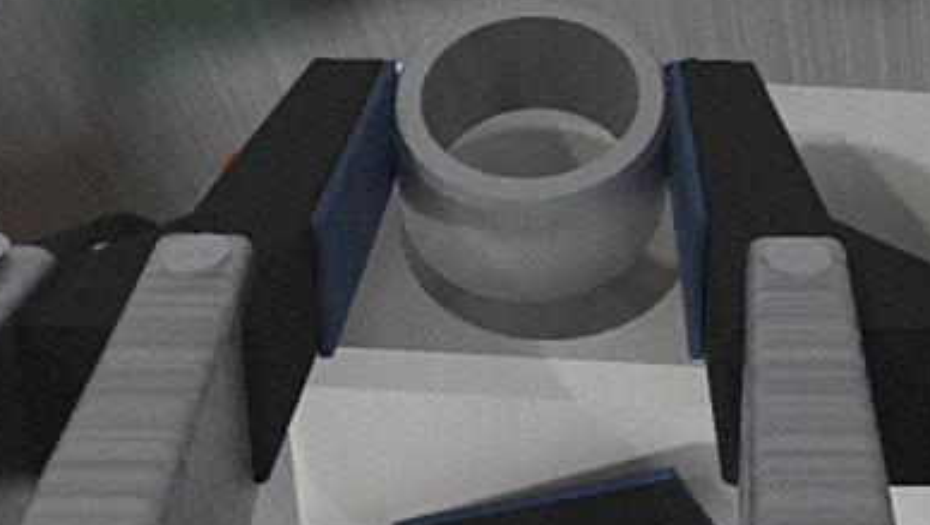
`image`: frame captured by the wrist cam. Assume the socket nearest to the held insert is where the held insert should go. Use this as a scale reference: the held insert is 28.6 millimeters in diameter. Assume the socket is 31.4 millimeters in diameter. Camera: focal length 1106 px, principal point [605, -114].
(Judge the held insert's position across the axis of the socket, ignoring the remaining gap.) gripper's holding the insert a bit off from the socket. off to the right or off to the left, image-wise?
to the left
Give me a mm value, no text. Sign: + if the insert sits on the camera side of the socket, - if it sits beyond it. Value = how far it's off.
-2.3
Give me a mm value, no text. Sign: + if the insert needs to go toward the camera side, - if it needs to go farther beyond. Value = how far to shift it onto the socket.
2.3
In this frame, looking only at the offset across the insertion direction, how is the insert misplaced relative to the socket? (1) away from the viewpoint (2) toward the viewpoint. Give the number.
1
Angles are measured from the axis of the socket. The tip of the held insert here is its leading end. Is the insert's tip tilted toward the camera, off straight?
No.
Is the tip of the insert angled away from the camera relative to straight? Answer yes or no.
yes
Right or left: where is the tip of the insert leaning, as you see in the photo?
right
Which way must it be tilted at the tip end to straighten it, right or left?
left
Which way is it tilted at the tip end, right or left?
right
